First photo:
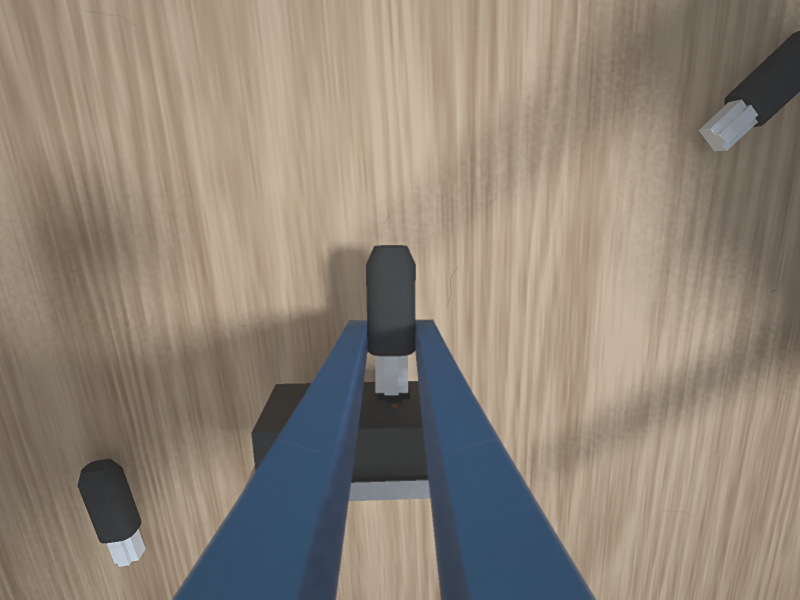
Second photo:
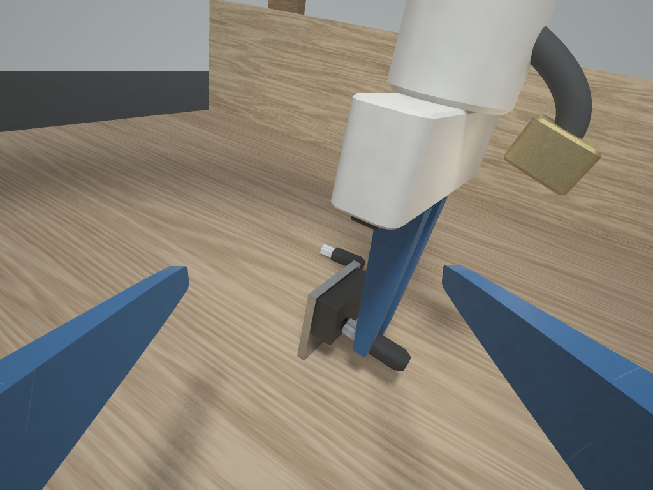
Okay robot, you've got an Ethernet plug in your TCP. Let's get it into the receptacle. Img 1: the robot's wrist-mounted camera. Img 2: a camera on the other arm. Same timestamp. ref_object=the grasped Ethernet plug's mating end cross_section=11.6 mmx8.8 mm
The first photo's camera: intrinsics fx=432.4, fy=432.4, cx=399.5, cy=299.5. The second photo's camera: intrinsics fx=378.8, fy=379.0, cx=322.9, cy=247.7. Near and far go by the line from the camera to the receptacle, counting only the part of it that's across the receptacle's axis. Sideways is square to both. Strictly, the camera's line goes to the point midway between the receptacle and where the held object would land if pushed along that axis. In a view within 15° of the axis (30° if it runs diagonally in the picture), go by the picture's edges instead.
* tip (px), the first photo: [391, 389]
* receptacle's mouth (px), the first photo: [393, 394]
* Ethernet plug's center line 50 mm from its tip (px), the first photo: [390, 253]
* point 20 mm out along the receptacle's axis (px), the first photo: [393, 344]
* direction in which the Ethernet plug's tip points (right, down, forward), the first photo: [0.00, 0.98, 0.21]
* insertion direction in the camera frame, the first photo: [0.00, 0.96, 0.27]
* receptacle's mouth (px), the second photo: [343, 324]
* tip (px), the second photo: [346, 325]
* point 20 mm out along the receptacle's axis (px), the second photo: [366, 337]
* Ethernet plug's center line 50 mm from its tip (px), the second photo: [404, 362]
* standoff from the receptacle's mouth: 2.2 mm
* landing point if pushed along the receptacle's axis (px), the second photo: [343, 323]
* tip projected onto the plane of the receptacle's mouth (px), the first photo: [391, 394]
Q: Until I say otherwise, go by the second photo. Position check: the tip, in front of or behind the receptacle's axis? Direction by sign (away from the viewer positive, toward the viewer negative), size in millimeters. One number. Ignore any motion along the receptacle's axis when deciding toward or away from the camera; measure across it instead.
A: 0.7
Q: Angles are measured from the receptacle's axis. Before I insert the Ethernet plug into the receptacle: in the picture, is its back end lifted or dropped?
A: Dropped
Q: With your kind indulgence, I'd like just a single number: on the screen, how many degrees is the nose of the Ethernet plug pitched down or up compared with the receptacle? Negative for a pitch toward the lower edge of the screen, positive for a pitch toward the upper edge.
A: +3°
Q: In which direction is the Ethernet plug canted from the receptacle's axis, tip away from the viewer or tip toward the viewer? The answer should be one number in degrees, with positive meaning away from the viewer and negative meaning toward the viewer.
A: -2
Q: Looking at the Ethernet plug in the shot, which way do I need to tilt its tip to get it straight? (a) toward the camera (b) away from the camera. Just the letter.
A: b
